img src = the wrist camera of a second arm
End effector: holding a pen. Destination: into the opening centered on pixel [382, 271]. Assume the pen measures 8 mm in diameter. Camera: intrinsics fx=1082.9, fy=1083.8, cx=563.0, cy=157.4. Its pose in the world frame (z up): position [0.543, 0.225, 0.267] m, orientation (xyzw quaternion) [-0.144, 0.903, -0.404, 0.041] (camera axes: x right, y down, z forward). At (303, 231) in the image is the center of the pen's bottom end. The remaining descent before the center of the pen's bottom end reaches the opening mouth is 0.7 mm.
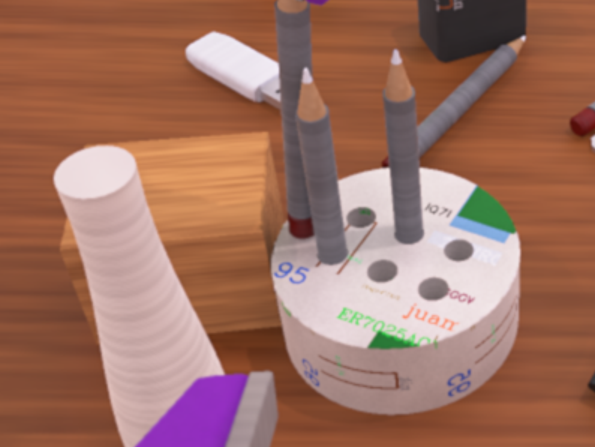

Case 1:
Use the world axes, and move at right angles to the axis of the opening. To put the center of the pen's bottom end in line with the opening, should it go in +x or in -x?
-x
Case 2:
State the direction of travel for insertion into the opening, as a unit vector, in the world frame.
[0.00, 0.00, -1.00]
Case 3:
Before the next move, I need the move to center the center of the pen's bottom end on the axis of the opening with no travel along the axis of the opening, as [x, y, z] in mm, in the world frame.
[-26.5, 5.9, 0.0]
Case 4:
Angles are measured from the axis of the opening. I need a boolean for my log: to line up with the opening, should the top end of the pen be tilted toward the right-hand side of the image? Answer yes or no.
no
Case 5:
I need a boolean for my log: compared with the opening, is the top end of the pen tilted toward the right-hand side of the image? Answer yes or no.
yes
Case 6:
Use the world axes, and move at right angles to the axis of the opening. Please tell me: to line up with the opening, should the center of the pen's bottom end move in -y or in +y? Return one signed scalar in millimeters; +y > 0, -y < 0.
6
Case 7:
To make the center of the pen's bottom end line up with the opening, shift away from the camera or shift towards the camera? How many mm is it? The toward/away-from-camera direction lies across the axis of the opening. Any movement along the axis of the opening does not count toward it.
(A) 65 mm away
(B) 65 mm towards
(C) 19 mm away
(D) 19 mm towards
D
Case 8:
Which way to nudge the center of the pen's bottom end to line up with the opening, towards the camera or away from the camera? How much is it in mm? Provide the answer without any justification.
19 mm towards
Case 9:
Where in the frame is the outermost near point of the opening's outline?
(384, 282)
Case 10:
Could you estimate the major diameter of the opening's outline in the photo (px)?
32
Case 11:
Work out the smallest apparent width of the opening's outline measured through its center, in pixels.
23
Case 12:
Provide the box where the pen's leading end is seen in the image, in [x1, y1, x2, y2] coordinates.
[292, 223, 314, 238]
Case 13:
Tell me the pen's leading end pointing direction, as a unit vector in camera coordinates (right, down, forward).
[-0.13, 0.74, 0.66]
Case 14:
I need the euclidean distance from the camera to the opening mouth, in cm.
30.0 cm
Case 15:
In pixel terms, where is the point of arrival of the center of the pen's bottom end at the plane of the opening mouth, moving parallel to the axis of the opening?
(303, 232)
